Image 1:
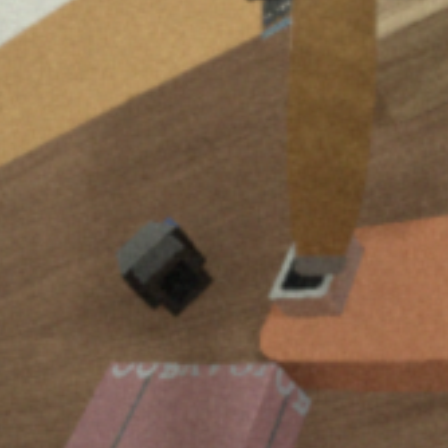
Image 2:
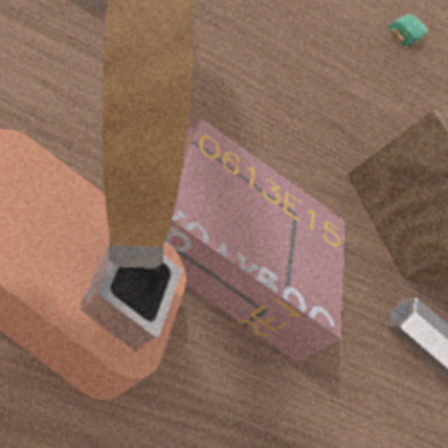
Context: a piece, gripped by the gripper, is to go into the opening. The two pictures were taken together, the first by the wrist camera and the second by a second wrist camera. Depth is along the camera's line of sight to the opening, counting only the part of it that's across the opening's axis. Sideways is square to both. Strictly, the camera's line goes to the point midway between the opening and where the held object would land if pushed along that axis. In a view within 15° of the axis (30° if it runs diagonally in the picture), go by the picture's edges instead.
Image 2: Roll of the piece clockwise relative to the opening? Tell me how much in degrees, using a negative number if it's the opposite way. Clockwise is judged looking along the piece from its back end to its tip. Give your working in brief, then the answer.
Across its tip, its midline runs from x=112, y=240 to x=158, y=242
Matched to the opening, that would run from x=114, y=234 to x=157, y=247
So it's rolled about 19° counterclockwise
Final answer: -19
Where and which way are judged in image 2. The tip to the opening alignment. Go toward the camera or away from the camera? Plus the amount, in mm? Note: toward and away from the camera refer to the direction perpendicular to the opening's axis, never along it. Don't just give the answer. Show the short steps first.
Image 2: tip at x=135, y=241, opening at x=141, y=280
Image 1: tip at x=318, y=250, opening at x=310, y=262
Let g be the gap along the axis, d the offset away from image 2's camera, and s the offset downward in image 2
s ≈ -7.1 mm
In image 2 it looks 4.1 mm out along the axis: 0.7 g + 0.71 d + 0.02 s = 4.1
In image 1 it looks 1.0 mm out along the axis: 0.79 g - 0.26 d + 0.55 s = 1.0
Solving: g = 6.2 mm, d = -0.1 mm
Final answer: away, 0.1 mm
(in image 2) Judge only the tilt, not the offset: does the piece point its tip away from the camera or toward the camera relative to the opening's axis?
away
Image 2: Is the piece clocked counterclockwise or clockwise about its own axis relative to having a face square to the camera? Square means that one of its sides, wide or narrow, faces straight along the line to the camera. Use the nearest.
counterclockwise
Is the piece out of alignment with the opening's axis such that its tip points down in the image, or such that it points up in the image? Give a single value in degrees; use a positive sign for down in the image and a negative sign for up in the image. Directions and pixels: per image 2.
27
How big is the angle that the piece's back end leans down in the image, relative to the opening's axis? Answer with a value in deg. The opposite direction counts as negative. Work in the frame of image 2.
-27
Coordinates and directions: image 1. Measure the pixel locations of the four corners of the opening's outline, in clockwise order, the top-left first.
x=301, y=239, x=341, y=234, x=320, y=288, x=278, y=291
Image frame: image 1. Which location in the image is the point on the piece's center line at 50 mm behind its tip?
x=329, y=65
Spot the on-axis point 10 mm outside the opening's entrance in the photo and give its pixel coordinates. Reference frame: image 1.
x=289, y=235
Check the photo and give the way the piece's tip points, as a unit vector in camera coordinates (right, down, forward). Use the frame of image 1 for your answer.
[0.02, 0.80, 0.60]
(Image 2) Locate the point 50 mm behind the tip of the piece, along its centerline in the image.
x=144, y=48
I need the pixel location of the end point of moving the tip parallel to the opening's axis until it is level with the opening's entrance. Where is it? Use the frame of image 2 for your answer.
x=120, y=254
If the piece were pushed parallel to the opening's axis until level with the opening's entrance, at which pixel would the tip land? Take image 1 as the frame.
x=331, y=267
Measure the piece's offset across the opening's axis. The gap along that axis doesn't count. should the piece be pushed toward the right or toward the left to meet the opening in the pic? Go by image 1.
toward the left
